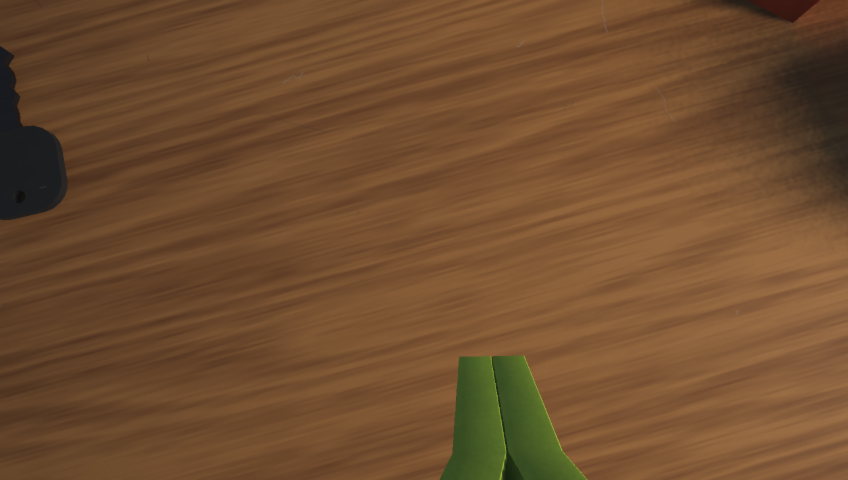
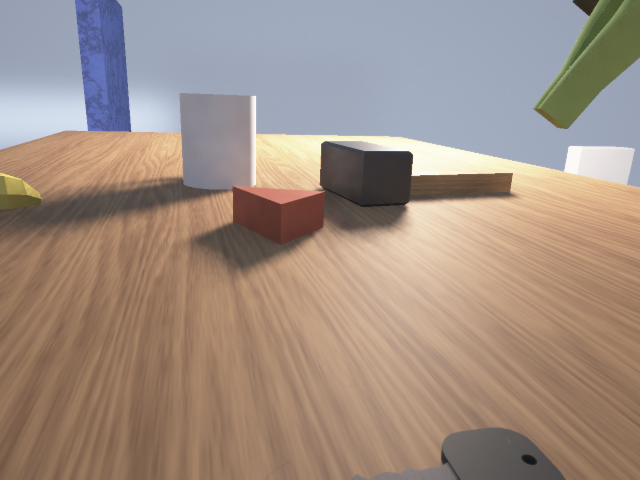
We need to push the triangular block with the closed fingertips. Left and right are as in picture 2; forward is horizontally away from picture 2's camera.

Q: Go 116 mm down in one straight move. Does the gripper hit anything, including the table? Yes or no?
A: Yes
